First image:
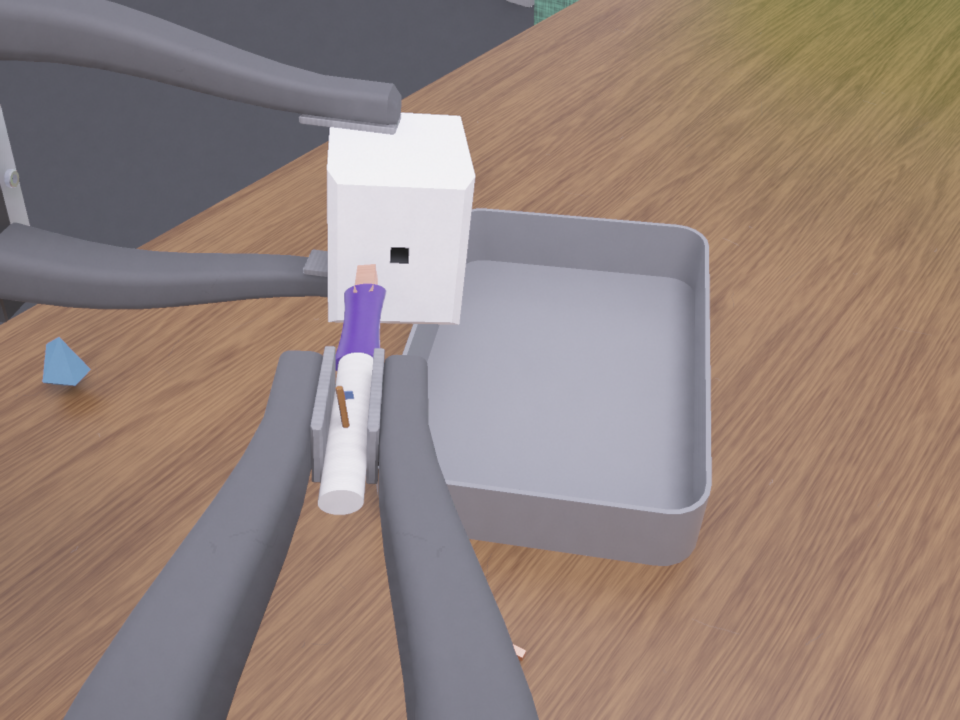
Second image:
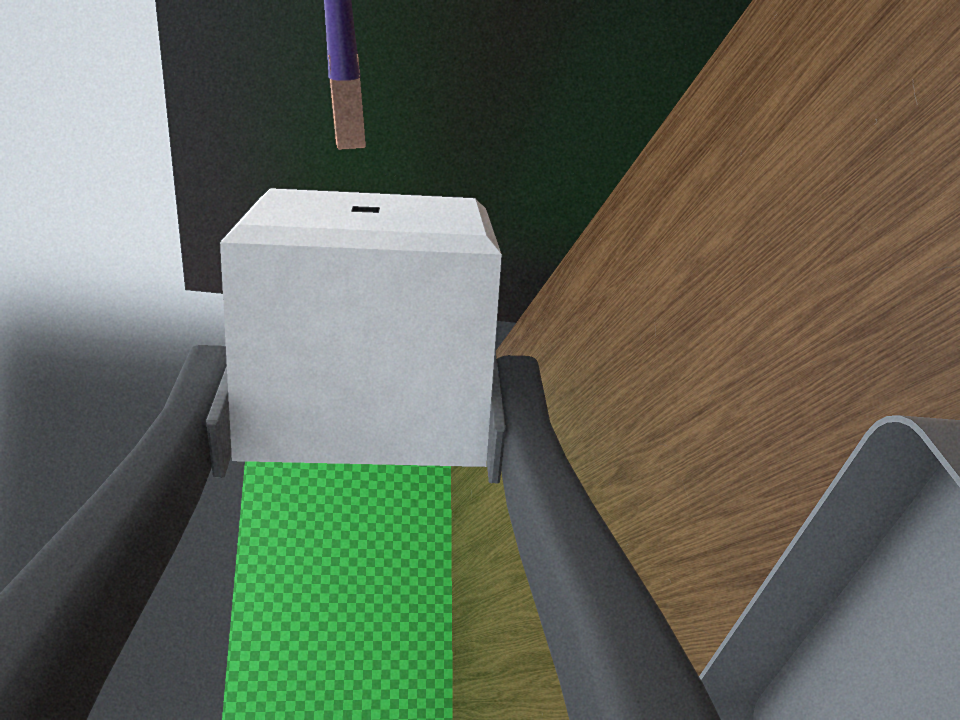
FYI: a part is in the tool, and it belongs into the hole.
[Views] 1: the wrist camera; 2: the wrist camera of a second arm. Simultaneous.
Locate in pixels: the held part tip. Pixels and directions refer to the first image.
x=367, y=272

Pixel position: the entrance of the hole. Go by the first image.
x=399, y=255

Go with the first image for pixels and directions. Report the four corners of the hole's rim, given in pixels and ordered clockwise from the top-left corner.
x=390, y=246, x=409, y=247, x=408, y=264, x=389, y=263

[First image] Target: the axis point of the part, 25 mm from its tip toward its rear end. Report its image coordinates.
x=360, y=333

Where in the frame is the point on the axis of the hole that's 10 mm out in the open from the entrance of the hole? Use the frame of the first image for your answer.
x=401, y=279

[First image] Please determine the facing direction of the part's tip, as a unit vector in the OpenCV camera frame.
[-0.06, -0.53, 0.85]

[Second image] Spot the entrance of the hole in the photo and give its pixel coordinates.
x=365, y=209

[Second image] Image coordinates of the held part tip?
x=350, y=146

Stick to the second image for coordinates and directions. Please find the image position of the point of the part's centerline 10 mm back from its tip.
x=344, y=70

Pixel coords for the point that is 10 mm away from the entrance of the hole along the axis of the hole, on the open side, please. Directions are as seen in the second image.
x=366, y=141

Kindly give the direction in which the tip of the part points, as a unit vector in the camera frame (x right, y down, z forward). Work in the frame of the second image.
[0.03, 0.90, 0.43]

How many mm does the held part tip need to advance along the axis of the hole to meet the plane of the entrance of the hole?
10.3 mm

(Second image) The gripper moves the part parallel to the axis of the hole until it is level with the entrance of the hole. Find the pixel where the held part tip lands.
x=350, y=219

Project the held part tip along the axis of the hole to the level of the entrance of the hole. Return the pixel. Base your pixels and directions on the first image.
x=367, y=247

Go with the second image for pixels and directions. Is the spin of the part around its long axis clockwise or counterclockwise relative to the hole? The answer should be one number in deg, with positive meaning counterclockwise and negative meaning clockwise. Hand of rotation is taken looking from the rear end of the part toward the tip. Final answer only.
9

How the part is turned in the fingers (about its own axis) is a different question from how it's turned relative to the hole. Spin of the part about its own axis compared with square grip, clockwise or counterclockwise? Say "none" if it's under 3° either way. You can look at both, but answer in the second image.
Counterclockwise

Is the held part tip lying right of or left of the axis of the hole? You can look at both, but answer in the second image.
Left

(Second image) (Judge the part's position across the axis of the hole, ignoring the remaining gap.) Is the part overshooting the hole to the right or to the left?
left

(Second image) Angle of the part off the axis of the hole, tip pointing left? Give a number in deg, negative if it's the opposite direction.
-5

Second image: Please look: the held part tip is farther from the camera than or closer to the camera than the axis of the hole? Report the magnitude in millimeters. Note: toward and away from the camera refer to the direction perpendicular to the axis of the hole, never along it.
6.9 mm closer

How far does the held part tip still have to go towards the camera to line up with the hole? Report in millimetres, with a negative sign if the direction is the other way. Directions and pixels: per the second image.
-6.9

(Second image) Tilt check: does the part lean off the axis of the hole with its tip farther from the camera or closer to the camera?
Farther

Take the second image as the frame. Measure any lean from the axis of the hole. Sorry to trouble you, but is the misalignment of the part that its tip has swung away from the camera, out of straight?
Yes

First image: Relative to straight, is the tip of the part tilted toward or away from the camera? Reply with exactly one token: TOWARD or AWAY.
AWAY

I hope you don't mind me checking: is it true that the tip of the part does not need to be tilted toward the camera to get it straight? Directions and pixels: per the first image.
No

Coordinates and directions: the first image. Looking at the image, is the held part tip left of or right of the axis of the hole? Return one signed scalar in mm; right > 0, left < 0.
-6.9
